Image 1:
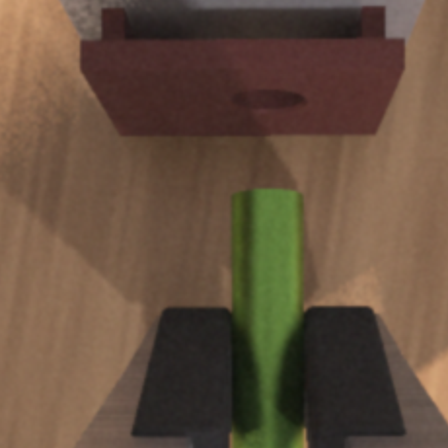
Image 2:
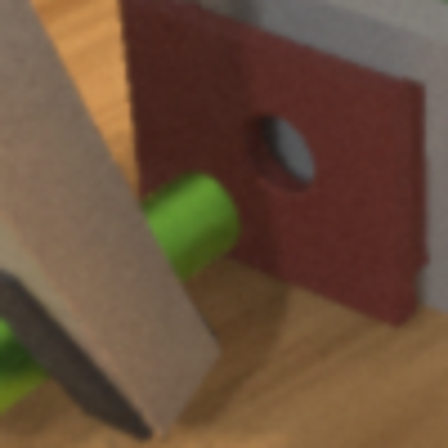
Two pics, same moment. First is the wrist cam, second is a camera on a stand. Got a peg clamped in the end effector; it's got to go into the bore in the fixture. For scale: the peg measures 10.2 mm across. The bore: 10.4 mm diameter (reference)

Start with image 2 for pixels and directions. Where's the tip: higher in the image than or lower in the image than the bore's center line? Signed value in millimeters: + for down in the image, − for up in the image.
1
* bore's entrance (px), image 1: [266, 102]
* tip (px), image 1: [267, 196]
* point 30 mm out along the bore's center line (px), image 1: [267, 316]
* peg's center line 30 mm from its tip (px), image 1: [268, 410]
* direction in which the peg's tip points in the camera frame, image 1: [-0.01, -1.00, 0.02]
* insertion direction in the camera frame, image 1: [-0.01, -1.00, 0.02]
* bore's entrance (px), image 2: [276, 156]
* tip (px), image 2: [205, 211]
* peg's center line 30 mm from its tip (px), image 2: [22, 339]
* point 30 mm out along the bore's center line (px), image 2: [104, 275]
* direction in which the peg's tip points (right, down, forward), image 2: [0.58, -0.51, 0.64]
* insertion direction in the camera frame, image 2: [0.58, -0.51, 0.64]
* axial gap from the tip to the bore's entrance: 13 mm
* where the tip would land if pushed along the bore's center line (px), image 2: [276, 162]
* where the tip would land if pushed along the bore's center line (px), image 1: [266, 103]
